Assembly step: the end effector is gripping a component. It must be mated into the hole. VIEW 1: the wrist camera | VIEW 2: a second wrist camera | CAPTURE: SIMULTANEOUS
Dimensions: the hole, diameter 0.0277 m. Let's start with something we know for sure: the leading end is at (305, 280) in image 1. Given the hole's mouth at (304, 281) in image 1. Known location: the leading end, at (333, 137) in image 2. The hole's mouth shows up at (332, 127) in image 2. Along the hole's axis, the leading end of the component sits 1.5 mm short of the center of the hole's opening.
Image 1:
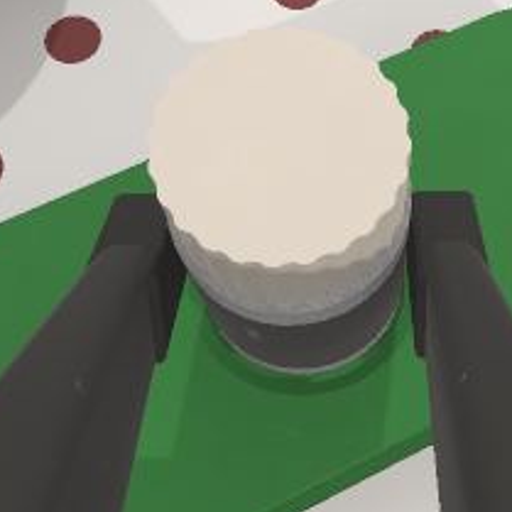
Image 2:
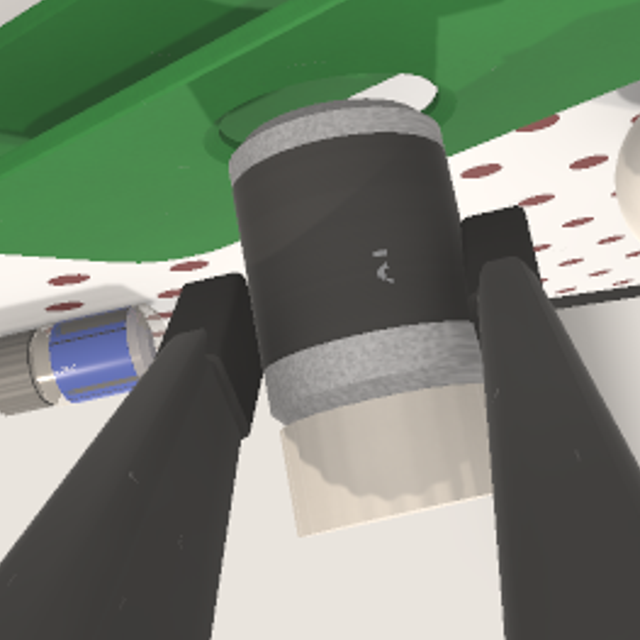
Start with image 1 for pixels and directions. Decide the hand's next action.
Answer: It's lined up and straight, so push it straight in.
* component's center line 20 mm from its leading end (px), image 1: (296, 232)
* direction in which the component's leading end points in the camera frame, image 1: [-0.04, 0.35, 0.94]
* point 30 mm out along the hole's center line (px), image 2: (379, 362)
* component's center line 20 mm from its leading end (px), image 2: (363, 292)
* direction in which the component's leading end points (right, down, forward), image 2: [-0.21, -0.95, 0.23]
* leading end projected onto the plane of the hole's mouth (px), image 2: (331, 126)
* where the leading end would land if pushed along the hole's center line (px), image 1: (305, 284)
